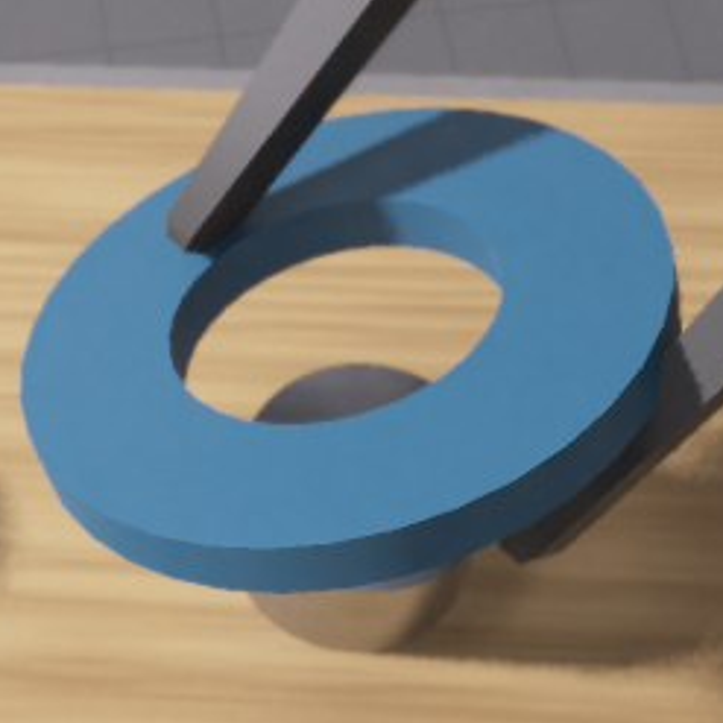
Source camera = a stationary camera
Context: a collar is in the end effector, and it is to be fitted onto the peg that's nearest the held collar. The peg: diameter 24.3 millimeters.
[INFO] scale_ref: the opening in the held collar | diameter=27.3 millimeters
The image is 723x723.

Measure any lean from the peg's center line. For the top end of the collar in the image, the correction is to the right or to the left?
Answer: right
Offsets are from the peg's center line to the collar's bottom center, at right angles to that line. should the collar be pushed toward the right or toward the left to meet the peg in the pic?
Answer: toward the right
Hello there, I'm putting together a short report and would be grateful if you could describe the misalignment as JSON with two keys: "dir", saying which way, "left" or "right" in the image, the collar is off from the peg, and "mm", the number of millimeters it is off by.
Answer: {"dir": "left", "mm": 4}
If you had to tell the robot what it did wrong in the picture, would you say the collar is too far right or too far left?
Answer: I'd say it's too far left.
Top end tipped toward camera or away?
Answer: away
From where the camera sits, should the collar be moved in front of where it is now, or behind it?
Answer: behind
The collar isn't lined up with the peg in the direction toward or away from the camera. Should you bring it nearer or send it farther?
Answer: Farther
